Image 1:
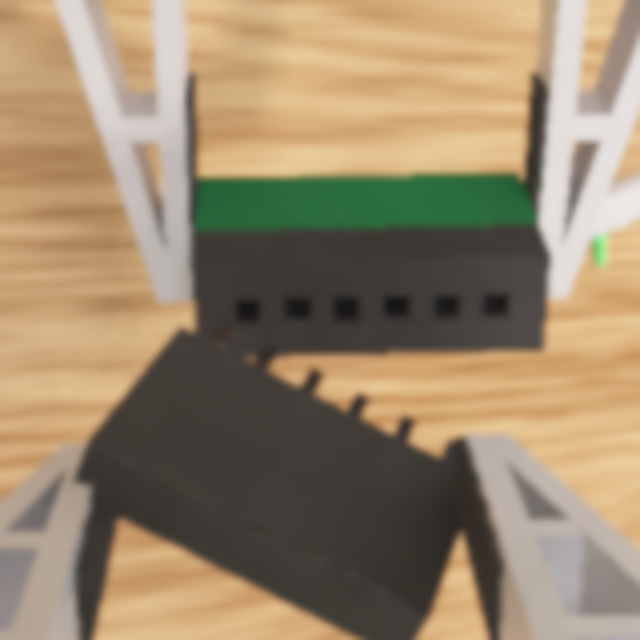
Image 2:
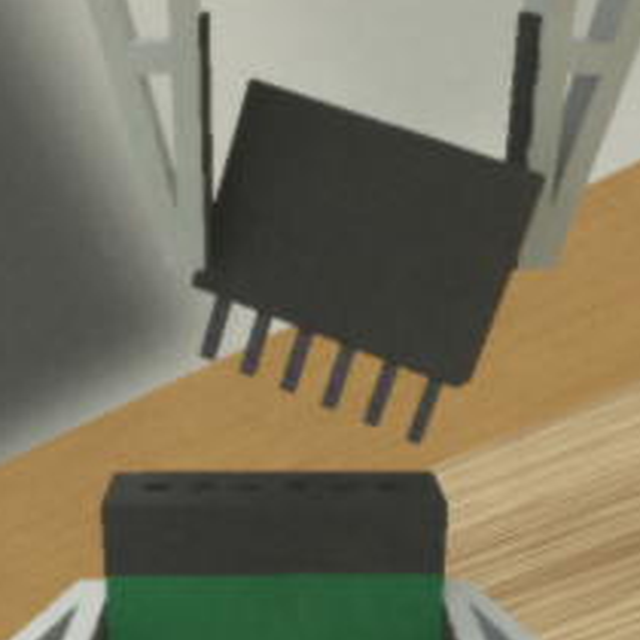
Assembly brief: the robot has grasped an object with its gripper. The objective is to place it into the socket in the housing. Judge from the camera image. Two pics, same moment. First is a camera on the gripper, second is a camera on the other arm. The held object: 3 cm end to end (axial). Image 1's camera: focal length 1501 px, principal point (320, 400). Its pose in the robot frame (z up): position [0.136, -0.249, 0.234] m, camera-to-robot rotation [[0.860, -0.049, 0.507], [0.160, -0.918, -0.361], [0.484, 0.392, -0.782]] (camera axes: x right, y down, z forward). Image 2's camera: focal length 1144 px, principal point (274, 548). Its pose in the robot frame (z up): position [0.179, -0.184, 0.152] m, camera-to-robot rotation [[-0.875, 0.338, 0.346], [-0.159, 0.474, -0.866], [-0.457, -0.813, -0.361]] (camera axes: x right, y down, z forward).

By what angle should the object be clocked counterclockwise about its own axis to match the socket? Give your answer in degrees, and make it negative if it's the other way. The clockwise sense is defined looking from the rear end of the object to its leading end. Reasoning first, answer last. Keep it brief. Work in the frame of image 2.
Across its leading end, its midline runs from (201, 355) to (419, 444)
Matched to the socket, that would run from (189, 362) to (422, 433)
So it's rolled about 23° clockwise
So: 23
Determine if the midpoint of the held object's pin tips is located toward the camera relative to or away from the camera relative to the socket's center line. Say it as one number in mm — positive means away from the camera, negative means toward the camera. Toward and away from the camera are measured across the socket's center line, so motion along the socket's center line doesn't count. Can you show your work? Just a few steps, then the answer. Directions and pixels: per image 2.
Image 2: leading end at (307, 398), socket at (274, 484)
Image 1: leading end at (338, 388), socket at (371, 309)
Let g be the gap along the axis, d the offset away from image 2's camera, and s the offset to the right in image 2
s ≈ 3.6 mm
In image 2 it looks 9.5 mm out along the axis: 0.95 g + 0.31 d = 9.5
In image 1 it looks 7.3 mm out along the axis: 0.44 g + 0.89 d - 0.14 s = 7.3
Solving: g = 8.5 mm, d = 4.6 mm
So: 4.6
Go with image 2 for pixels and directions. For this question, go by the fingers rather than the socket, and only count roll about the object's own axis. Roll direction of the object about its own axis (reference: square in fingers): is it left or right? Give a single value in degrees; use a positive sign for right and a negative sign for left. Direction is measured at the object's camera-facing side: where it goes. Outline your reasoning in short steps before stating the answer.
Across its leading end, its midline runs from (201, 355) to (419, 444)
Square in the fingers, that would run from (189, 362) to (422, 433)
So it's rolled about 23° left
So: -23
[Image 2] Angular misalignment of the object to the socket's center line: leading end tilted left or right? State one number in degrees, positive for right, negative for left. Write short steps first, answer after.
Leading end at (307, 398)
20 mm back along its center line: (367, 218)
If it were straight, that would be at (309, 209)
The difference has a component of 57.6 px right
At about 9.63 px/mm, that's 57.6 / 9.63 = 6.0 mm
Its rear end leans asin(6.0 / 20) = 17° that way, so its leading end points left
So: -17
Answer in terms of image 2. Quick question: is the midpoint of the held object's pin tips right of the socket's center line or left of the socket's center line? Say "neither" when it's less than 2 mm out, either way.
right
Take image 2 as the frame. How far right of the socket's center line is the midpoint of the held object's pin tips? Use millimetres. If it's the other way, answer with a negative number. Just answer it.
3.6
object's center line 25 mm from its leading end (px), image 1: (262, 524)
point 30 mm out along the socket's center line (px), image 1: (393, 464)
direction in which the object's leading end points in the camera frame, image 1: [0.27, -0.47, 0.84]
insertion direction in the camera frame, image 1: [-0.03, -0.49, 0.87]
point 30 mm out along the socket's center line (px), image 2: (274, 197)
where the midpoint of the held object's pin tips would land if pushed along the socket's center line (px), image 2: (306, 472)
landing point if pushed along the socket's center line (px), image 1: (335, 348)
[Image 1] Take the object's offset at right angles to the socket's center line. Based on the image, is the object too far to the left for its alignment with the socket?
Yes
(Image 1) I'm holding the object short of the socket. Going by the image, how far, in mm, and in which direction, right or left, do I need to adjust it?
4.2 mm, right
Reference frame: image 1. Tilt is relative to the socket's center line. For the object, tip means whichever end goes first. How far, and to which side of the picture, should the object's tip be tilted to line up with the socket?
17° to the left
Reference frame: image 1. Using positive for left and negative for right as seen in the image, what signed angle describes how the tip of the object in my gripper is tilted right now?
-17°
